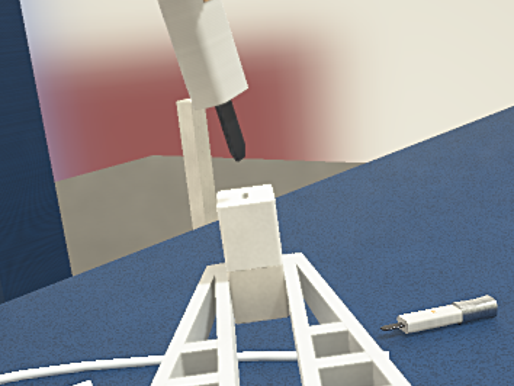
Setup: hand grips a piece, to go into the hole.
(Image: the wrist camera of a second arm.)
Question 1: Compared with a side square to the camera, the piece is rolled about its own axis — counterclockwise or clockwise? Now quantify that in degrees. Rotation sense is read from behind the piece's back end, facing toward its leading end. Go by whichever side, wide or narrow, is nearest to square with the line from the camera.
31° clockwise

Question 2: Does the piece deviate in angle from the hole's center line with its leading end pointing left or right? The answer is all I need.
Right

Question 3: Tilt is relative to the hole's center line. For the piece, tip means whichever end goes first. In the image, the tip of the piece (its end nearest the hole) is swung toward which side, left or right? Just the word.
right

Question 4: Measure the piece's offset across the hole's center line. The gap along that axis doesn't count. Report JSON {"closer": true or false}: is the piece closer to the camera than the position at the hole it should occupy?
{"closer": true}

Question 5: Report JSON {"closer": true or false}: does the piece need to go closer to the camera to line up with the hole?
{"closer": false}

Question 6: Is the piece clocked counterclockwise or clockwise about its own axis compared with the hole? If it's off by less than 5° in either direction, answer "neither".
Clockwise

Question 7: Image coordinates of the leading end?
[241, 159]

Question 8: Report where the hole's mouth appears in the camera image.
[245, 195]

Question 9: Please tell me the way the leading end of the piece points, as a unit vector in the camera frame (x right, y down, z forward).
[0.28, 0.86, 0.42]

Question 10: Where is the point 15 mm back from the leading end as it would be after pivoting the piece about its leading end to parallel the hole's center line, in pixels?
[229, 78]

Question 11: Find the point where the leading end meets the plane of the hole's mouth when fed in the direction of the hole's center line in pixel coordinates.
[246, 198]
